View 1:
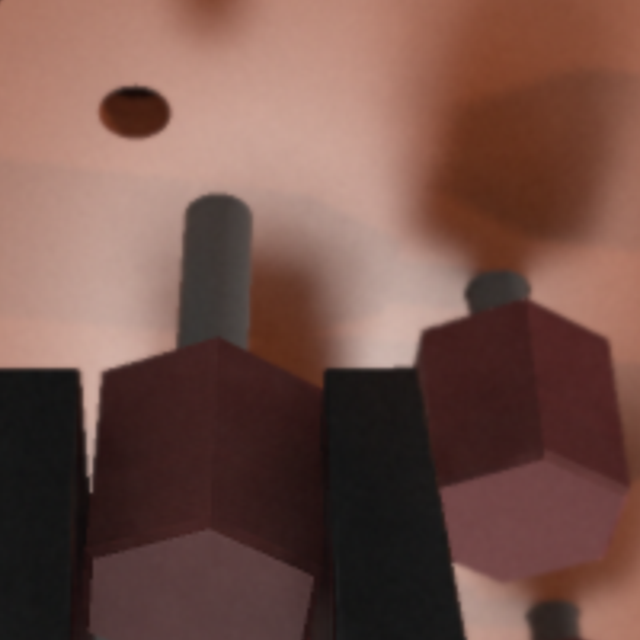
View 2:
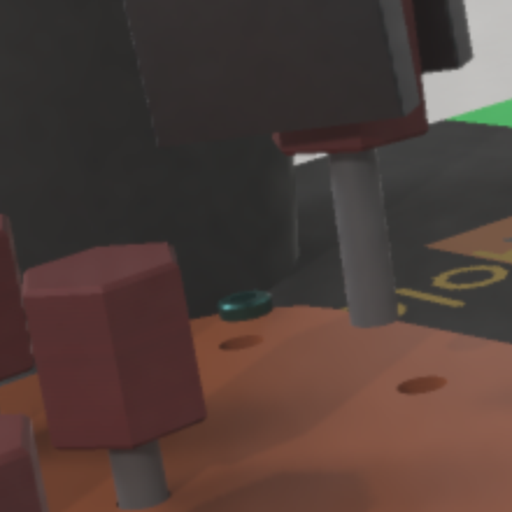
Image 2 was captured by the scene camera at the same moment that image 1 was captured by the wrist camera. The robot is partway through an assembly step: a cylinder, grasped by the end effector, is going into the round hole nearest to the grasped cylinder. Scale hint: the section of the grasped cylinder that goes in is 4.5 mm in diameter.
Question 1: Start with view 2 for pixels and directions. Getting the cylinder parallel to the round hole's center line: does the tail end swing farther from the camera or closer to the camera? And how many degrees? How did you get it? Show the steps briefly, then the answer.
If it were straight, the cylinder would be seen about 74° from end-on
It's seen about 76° from end-on
Its tail end leans 76 - 74 = 2° farther from the camera, so its leading end points closer to the camera
So: 2° closer
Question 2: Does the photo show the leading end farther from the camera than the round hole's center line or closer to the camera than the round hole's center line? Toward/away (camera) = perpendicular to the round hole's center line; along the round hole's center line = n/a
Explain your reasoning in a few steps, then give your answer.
View 2: leading end at [374, 320], round hole at [421, 385]
View 1: leading end at [218, 218], round hole at [134, 112]
Let g be the gap along the axis, d the offset away from view 2's camera, and s the offset to the right in view 2
s ≈ -3.3 mm
In view 2 it looks 6.4 mm out along the axis: 0.95 g + 0.31 d = 6.4
In view 1 it looks 5.7 mm across the axis (right is positive): -0.93 d - 0.36 s = 5.7
Solving: g = 8.3 mm, d = -4.9 mm
So: closer
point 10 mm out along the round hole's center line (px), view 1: [132, 220]
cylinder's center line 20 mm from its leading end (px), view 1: [206, 451]
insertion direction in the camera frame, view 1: [0.00, -0.80, 0.60]
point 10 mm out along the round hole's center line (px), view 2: [404, 284]
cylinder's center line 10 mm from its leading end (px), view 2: [360, 215]
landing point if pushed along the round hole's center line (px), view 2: [389, 406]
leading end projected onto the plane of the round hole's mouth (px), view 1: [217, 129]
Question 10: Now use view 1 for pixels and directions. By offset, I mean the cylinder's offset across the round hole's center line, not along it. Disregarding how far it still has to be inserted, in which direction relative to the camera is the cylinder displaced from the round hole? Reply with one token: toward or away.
away
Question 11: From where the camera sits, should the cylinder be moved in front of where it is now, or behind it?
in front
